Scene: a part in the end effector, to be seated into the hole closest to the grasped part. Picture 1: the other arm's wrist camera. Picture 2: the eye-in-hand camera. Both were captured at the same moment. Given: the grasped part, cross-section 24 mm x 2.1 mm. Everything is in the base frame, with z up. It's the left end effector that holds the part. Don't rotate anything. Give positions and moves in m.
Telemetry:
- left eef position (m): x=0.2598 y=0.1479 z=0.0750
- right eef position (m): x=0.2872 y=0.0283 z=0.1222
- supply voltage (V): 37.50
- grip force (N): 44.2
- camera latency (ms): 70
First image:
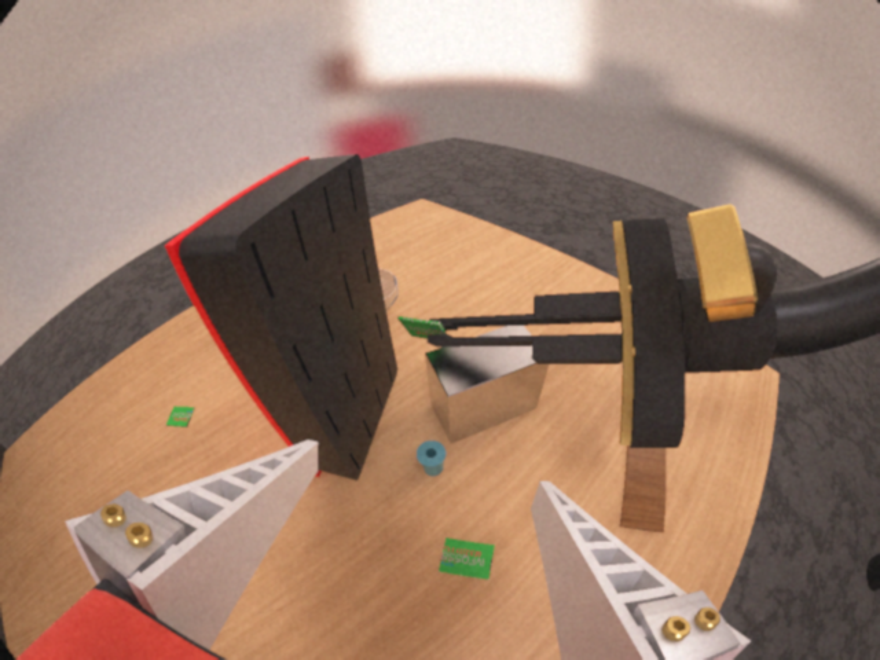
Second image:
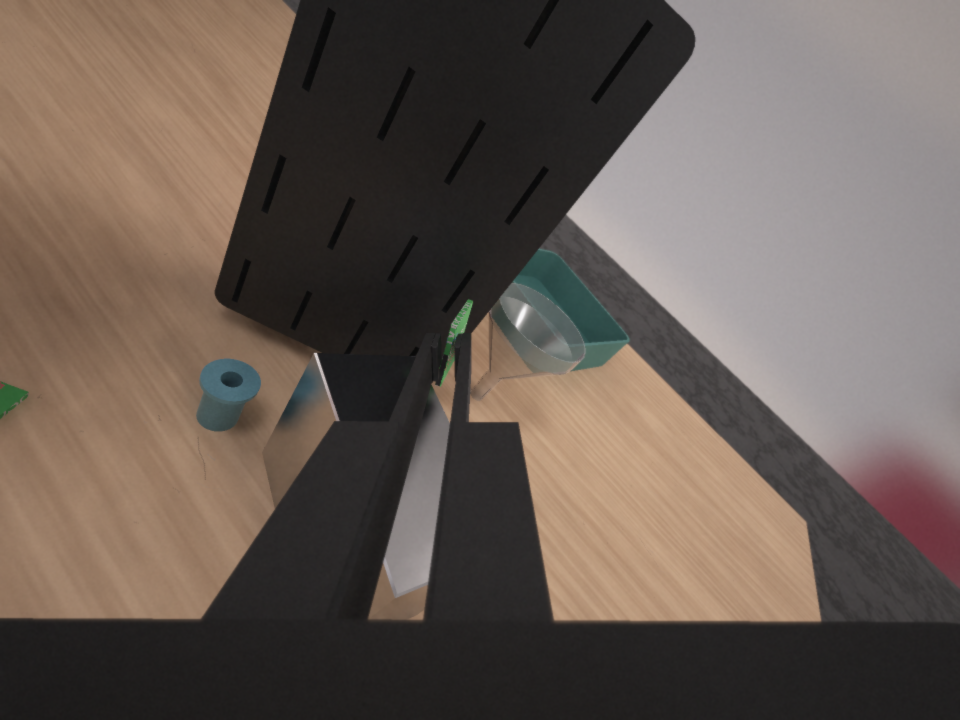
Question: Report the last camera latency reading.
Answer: 70 ms
